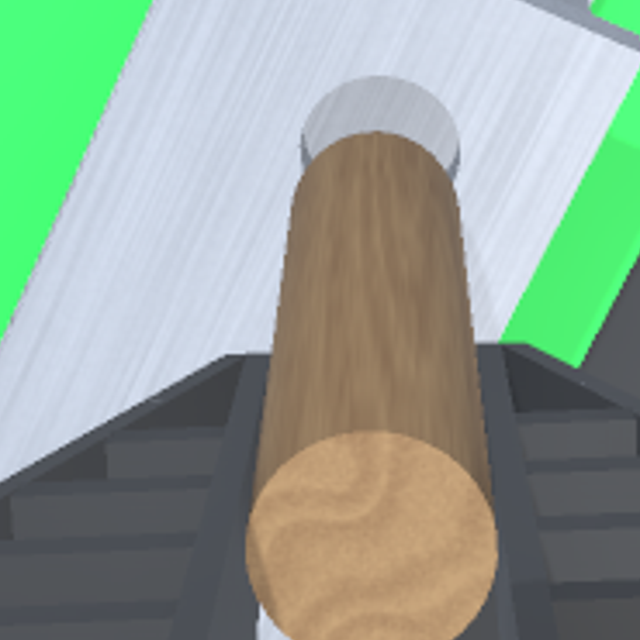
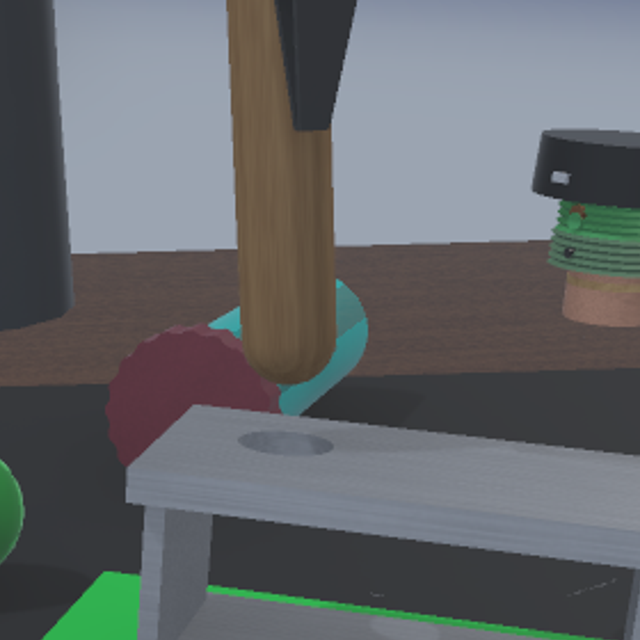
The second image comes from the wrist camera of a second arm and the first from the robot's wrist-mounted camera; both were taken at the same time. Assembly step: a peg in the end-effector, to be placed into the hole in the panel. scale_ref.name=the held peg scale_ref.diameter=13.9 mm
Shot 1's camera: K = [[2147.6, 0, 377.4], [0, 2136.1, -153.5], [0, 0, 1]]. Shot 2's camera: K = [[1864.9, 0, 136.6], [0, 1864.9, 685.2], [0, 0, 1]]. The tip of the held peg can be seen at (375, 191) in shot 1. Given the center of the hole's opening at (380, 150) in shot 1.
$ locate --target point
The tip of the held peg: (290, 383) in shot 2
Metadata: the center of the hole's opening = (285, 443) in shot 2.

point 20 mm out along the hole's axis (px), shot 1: (372, 249)
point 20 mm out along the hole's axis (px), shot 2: (297, 308)
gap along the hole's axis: 9 mm
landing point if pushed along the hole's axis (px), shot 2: (285, 443)
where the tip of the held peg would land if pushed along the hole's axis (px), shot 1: (378, 149)
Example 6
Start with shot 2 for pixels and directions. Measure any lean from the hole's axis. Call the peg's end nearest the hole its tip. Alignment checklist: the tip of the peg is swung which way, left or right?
right
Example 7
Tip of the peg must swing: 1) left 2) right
1
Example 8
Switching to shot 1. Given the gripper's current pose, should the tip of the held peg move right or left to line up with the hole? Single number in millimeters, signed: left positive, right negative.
0
